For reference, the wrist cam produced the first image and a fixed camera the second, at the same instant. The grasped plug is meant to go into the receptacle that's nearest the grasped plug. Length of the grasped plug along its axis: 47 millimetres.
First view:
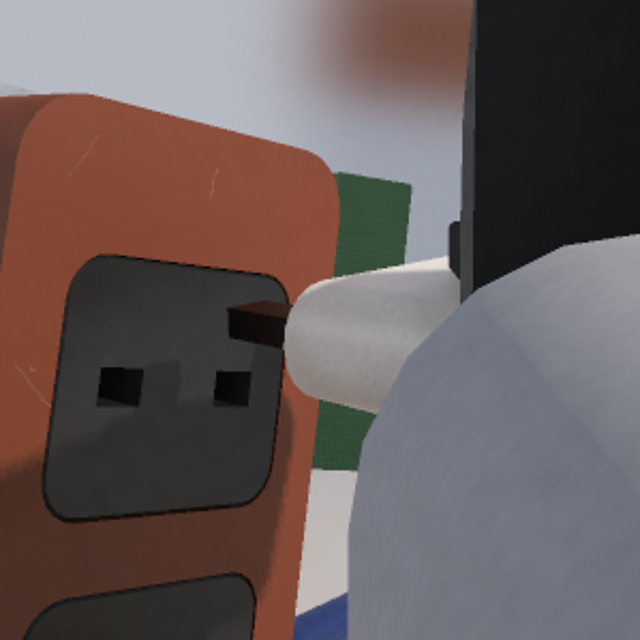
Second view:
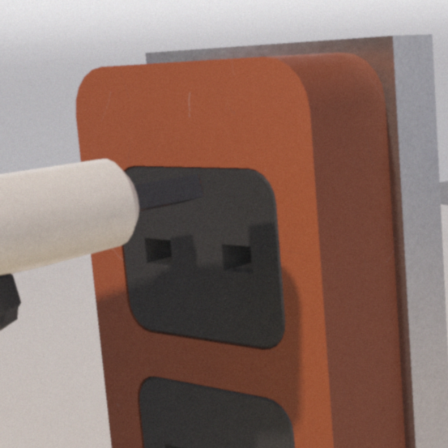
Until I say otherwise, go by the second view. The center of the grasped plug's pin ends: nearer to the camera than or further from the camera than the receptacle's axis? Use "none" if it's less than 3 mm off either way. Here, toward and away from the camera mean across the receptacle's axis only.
nearer
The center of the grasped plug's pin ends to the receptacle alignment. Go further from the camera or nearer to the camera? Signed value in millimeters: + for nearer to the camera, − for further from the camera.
-10.1
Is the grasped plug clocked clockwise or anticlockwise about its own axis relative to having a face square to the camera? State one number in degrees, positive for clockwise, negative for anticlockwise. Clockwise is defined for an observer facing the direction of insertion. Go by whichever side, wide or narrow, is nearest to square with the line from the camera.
-4
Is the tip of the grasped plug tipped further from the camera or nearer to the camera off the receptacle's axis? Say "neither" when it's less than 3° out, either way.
nearer
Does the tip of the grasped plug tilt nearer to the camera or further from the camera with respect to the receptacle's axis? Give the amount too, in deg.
6° nearer
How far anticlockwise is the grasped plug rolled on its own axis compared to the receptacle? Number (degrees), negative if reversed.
13
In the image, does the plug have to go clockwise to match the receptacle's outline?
Yes.
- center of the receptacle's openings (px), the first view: [179, 388]
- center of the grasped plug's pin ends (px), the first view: [304, 305]
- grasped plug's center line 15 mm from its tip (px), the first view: [382, 318]
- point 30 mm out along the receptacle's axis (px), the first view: [340, 424]
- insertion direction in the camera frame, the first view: [-0.73, -0.02, 0.68]
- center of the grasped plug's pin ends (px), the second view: [157, 199]
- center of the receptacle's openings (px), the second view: [196, 255]
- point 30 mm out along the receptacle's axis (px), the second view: [74, 287]
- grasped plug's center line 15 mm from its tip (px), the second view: [85, 213]
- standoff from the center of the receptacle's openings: 15.6 mm
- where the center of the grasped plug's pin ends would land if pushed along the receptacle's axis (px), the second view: [217, 187]
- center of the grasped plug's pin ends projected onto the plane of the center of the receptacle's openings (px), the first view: [226, 295]
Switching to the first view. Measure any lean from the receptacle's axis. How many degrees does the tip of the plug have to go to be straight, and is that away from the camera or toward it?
6°, toward the camera
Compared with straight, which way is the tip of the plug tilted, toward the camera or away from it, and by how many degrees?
Away from the camera, 6°
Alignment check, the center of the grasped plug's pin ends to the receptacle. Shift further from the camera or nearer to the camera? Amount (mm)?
6.1 mm nearer
